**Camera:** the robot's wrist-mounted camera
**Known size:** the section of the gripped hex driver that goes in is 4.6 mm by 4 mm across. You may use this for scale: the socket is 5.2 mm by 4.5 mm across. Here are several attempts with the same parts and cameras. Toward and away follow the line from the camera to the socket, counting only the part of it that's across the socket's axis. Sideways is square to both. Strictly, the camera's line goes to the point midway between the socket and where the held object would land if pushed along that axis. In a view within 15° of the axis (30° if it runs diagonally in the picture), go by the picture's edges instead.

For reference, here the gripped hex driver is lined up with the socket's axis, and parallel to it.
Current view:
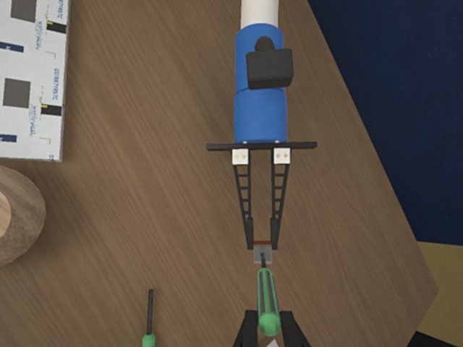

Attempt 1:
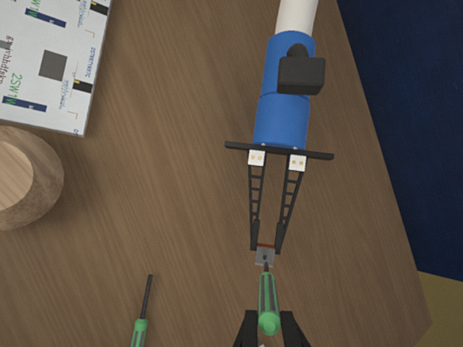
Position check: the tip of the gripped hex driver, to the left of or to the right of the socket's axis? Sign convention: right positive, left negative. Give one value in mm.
0.5

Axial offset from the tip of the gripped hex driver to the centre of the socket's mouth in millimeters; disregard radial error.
Can't tell exactly at this size: probably 4 to 34 mm. A closer look would help.

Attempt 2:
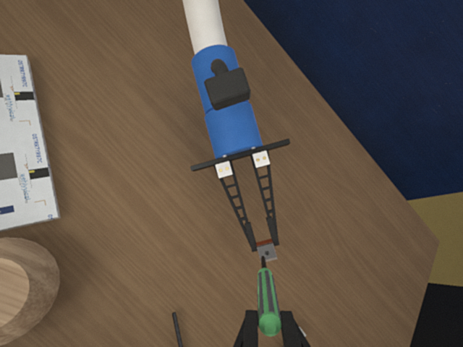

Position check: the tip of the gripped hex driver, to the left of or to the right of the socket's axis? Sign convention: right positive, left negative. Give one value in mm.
-5.3

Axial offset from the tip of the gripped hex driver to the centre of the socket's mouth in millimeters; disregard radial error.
Can't tell exactly at this size: probably 22 to 53 mm. A closer look would help.

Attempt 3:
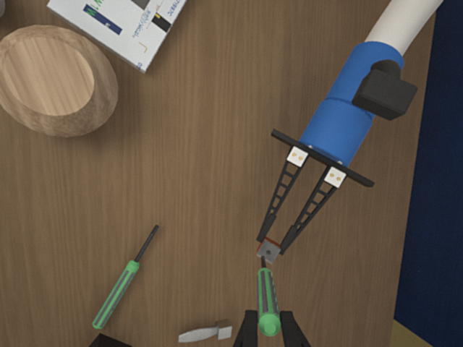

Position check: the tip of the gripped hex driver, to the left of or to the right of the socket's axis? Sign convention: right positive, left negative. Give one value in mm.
-5.9

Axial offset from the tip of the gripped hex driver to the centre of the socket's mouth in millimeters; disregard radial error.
Can't tell exactly at this size: probably 6 to 35 mm. A closer look would help.

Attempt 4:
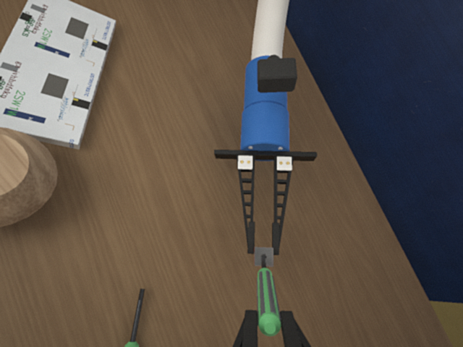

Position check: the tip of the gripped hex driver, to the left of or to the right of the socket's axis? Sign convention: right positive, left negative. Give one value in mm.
-1.0

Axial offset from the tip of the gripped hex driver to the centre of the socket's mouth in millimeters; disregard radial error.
Can't tell exactly from nearly end-on: probably 0 to 22 mm. A side view would help.

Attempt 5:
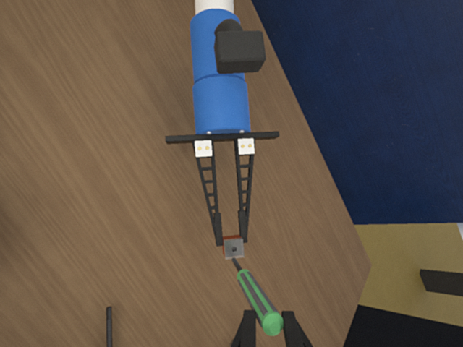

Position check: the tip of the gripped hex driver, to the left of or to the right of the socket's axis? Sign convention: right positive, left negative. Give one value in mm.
-5.9

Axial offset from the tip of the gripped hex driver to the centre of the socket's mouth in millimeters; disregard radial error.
Can't tell exactly at this size: probably 0 to 21 mm. A closer look would help.

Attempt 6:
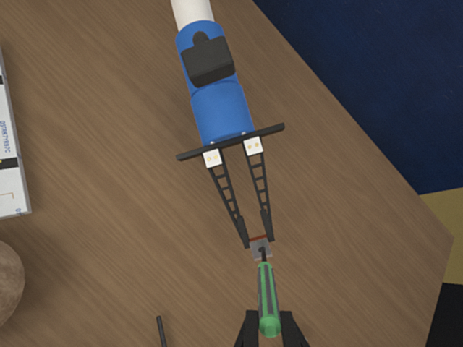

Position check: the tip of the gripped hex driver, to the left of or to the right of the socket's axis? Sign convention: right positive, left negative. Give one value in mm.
2.5

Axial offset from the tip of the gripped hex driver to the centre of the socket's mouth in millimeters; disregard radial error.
Can't tell exactly at this size: probably 0 to 21 mm. A closer look would help.

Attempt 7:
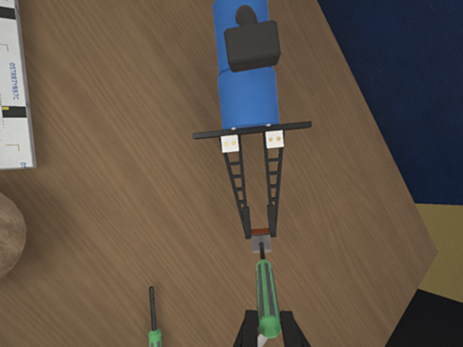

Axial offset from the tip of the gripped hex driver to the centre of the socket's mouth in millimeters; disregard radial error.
Can't tell exactly at this size: probably 0 to 24 mm. A closer look would help.
